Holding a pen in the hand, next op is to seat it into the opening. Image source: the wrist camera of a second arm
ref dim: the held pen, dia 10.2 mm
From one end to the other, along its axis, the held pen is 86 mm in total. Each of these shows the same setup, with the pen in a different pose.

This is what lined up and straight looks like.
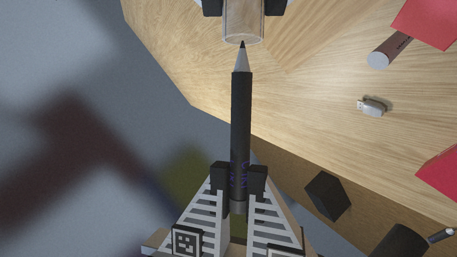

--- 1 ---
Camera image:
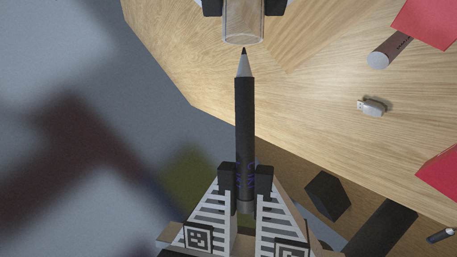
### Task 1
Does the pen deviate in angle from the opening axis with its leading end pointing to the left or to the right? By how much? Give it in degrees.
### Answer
Left, 2.2°
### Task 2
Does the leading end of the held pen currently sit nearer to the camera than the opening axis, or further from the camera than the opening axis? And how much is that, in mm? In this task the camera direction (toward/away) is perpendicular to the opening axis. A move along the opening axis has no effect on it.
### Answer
Further, 4.5 mm

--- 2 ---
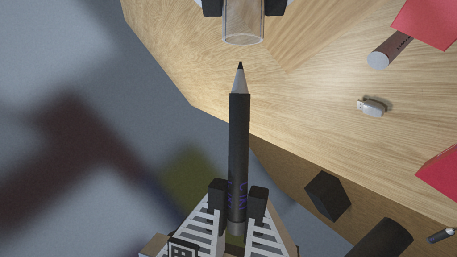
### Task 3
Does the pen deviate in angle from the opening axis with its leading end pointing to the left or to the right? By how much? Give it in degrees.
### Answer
0.0°
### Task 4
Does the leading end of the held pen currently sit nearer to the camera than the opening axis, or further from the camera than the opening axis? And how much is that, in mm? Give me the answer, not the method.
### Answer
Nearer, 3.1 mm

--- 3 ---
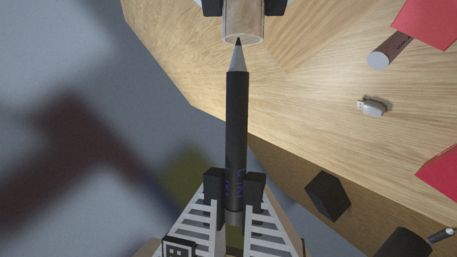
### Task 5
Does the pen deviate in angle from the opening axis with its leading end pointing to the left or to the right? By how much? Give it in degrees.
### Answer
0.0°
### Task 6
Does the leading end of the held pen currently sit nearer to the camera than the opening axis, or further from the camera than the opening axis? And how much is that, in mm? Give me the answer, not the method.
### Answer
Nearer, 8.5 mm

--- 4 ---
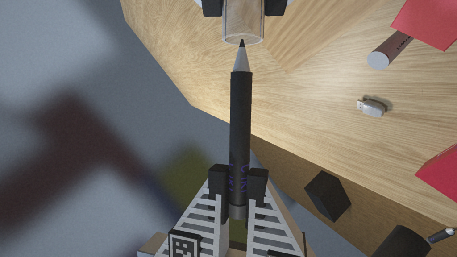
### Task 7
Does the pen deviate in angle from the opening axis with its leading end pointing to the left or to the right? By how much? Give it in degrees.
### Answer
0.0°
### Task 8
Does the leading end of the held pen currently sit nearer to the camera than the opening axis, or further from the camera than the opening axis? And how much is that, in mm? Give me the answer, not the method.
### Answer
Nearer, 4.0 mm

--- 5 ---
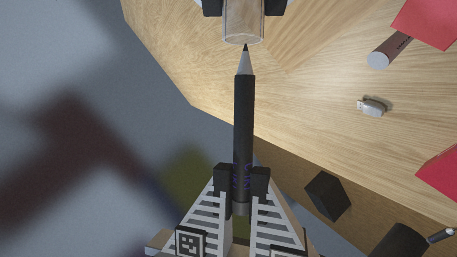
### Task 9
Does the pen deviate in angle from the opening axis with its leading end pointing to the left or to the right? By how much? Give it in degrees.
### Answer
0.0°
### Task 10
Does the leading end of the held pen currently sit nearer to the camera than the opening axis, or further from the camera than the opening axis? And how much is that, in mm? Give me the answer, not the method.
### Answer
Further, 0.8 mm

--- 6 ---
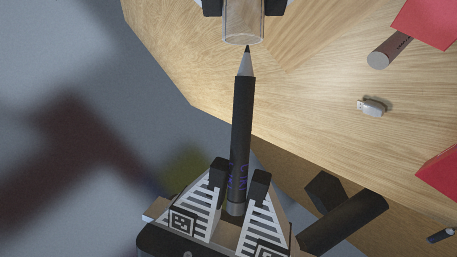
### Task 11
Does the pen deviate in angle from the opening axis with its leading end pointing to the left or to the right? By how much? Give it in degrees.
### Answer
Right, 2.8°
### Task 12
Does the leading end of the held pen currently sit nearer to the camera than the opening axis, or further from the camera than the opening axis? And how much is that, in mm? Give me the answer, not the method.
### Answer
Further, 0.4 mm

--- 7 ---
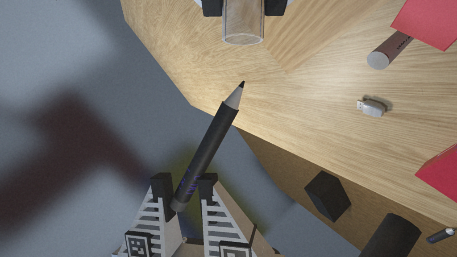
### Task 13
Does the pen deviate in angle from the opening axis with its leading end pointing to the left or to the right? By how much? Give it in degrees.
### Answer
Right, 27.4°
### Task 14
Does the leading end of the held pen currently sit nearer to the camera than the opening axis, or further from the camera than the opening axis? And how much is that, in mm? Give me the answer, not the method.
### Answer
Further, 6.4 mm
